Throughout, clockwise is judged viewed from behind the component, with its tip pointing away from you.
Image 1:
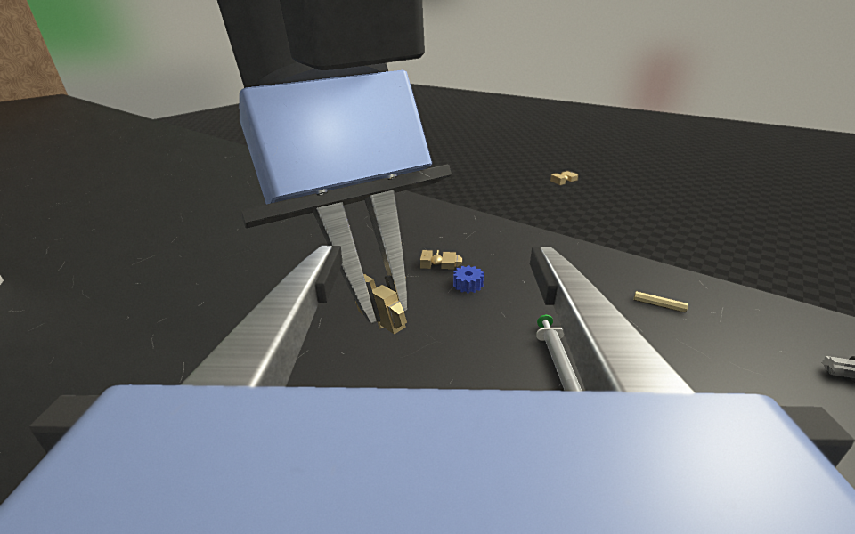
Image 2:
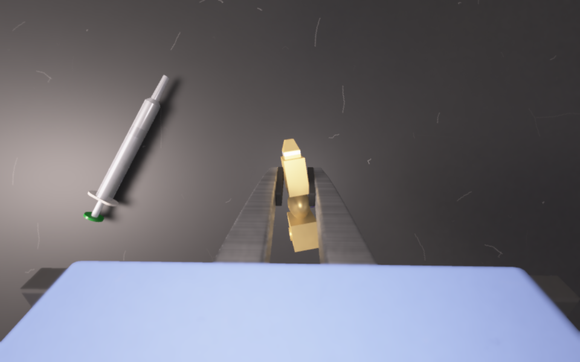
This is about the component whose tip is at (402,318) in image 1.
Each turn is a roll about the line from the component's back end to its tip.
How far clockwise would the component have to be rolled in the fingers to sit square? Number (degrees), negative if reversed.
-6
